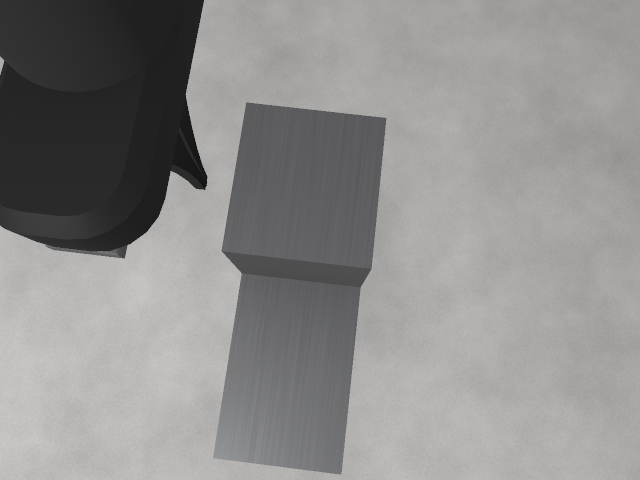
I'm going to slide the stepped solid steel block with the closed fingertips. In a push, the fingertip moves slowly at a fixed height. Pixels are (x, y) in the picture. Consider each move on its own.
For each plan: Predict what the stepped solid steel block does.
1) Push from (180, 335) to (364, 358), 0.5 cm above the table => It slides, and turns counterclockwise by about 45° (seen from above).
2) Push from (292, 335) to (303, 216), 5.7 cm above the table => It slides along with almost no turn.
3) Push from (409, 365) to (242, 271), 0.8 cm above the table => It slides, and turns clockwise by about 45° (seen from above).
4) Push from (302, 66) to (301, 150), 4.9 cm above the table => It slides along with almost no turn.
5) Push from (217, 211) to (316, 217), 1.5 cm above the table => It slides, and turns clockwise by about 15° (seen from above).
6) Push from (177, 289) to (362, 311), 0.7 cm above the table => It slides, and turns counterclockwise by about 50° (seen from above).
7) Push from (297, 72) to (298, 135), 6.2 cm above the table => It slides along with almost no turn.
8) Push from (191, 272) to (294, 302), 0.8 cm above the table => It slides, and turns counterclockwise by about 20° (seen from above).
